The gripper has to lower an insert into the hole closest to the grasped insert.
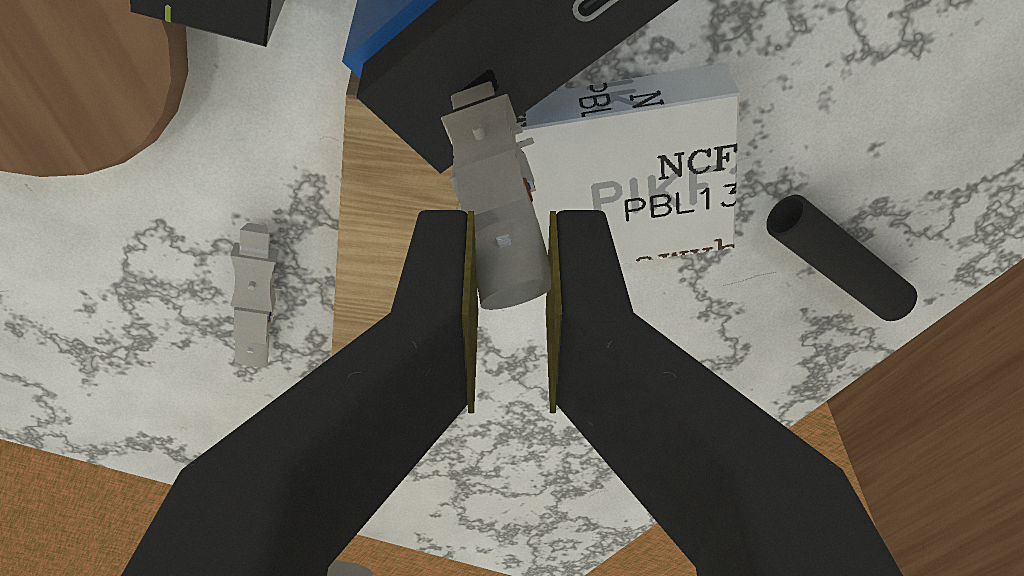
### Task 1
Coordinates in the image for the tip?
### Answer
(473, 96)

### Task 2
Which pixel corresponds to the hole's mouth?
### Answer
(479, 89)

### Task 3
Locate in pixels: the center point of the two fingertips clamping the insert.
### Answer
(511, 263)

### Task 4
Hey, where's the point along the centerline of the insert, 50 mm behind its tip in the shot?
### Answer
(508, 250)

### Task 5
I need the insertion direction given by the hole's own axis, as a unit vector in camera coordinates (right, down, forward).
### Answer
[-0.03, -0.69, 0.72]

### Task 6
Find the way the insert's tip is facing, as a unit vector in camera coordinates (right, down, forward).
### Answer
[-0.14, -0.63, 0.76]

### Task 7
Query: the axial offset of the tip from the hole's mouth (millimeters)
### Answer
0.7 mm

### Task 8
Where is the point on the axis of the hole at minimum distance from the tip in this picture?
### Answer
(479, 91)

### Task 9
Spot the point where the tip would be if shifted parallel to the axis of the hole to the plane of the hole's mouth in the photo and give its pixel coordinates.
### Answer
(474, 94)

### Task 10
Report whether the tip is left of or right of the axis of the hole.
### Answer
left

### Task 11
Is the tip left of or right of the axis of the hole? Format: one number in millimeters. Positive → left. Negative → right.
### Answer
1.2

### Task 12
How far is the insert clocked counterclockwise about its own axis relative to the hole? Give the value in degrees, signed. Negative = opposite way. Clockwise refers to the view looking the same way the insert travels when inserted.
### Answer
-22

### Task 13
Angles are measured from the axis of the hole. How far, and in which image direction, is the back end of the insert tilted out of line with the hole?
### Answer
6° to the right

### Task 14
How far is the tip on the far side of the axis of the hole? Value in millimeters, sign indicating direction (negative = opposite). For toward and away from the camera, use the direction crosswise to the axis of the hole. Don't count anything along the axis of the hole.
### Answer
1.0

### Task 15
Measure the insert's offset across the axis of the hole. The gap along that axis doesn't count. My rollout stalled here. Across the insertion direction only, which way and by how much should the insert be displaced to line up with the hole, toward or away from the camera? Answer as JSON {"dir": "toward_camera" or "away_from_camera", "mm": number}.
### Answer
{"dir": "toward_camera", "mm": 1.0}

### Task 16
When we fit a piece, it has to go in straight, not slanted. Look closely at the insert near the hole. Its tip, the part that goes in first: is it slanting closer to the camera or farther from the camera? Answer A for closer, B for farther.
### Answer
B
